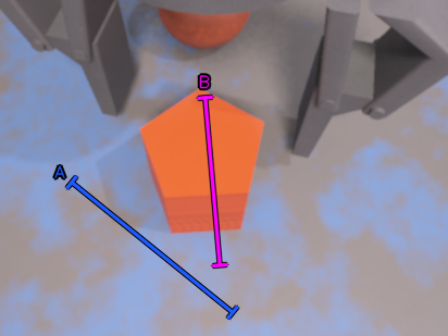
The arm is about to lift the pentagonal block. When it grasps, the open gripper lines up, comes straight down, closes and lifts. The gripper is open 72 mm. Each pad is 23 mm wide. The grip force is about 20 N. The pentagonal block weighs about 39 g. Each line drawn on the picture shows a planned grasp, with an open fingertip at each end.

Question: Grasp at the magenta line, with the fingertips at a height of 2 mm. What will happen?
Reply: It's held firmly, and lifts cleanly.
